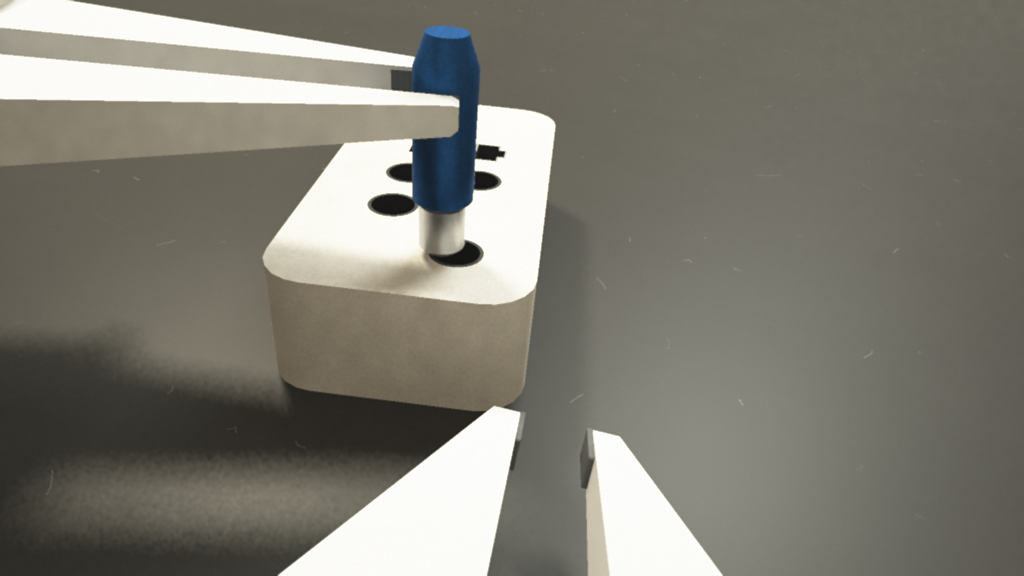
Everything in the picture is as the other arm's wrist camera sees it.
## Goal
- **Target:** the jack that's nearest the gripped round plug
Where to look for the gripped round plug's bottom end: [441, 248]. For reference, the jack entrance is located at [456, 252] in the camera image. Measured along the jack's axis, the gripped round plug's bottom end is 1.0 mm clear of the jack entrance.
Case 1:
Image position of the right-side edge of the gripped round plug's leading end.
[457, 249]
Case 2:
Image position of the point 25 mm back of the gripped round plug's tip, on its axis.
[444, 153]
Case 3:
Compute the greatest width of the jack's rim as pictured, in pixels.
48
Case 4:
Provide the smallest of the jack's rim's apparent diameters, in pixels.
25
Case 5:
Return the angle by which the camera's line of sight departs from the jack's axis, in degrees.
59
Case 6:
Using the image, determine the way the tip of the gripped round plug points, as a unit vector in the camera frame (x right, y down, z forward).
[-0.08, 0.83, 0.56]
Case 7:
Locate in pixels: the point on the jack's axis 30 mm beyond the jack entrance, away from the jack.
[461, 137]
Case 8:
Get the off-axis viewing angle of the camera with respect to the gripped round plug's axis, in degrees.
59
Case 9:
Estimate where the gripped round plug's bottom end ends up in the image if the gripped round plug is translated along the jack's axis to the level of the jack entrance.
[441, 252]
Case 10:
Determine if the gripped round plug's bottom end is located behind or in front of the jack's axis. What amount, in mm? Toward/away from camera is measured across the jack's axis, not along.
0.1 mm in front
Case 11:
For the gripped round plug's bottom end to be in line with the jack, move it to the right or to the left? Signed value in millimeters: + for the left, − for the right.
-3.7
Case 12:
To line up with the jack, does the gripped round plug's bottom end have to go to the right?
yes
